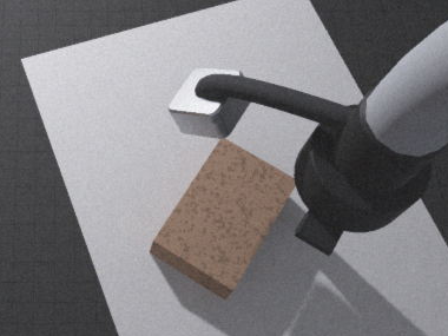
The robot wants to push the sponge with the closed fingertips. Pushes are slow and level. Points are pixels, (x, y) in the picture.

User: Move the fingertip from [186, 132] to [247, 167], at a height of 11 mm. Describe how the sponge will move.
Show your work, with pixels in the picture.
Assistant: In the picture, it goes mostly right.
The center of mass is at [223, 216].
The push's line passes above the center of mass.
Pushing right, above the center of mass, turns it clockwise.
Answer: It slides, and turns clockwise by about 25° (seen from above).
